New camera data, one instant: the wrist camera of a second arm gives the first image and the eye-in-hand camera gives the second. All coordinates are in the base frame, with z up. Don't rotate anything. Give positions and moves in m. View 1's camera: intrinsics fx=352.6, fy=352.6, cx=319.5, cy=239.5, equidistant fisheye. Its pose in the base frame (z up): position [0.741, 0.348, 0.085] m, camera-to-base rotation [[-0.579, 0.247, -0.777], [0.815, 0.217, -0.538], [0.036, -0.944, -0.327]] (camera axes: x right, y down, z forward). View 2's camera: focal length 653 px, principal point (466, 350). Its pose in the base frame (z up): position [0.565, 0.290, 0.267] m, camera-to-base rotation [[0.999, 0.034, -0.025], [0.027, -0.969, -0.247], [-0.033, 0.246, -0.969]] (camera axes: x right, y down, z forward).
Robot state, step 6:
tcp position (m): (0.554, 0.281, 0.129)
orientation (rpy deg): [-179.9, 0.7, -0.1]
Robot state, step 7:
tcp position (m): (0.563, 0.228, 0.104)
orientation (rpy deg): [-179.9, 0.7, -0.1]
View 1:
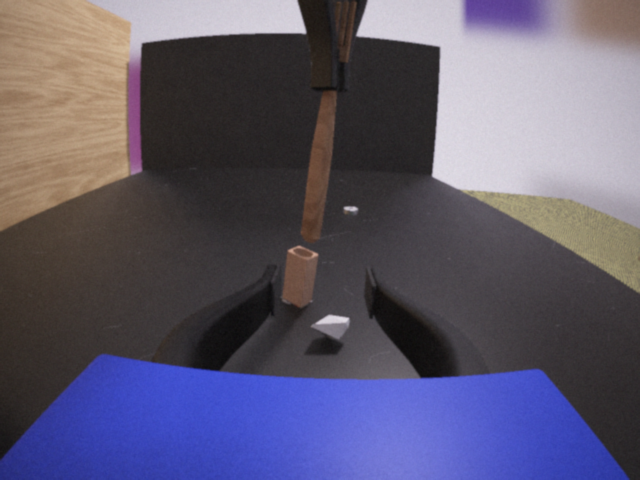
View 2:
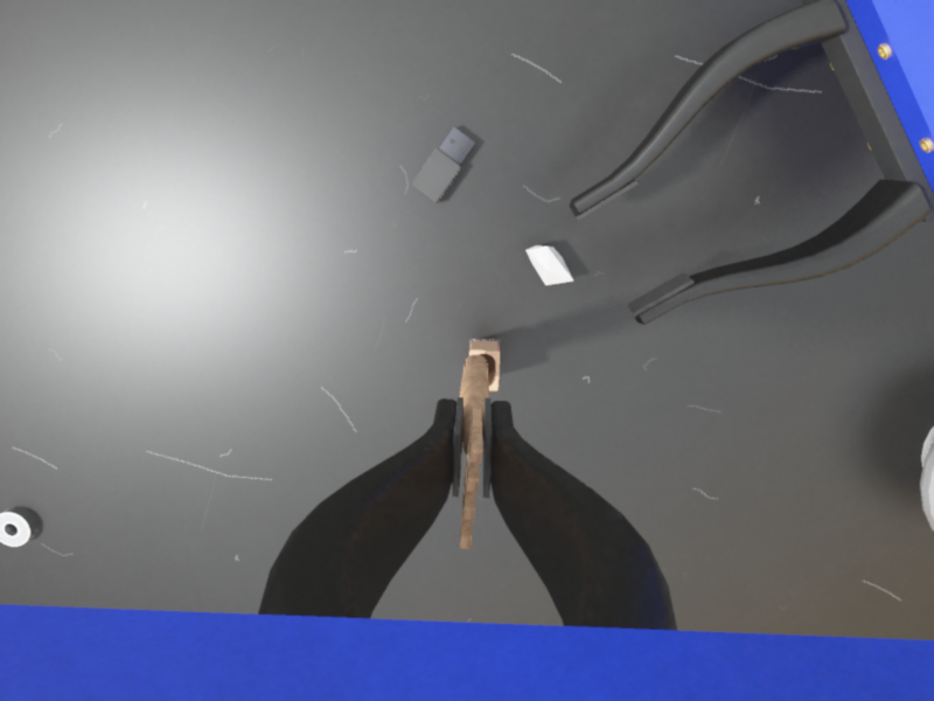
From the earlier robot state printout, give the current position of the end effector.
(0.563, 0.228, 0.104)
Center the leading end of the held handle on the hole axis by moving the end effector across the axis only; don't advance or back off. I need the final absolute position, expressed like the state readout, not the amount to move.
(0.567, 0.226, 0.104)
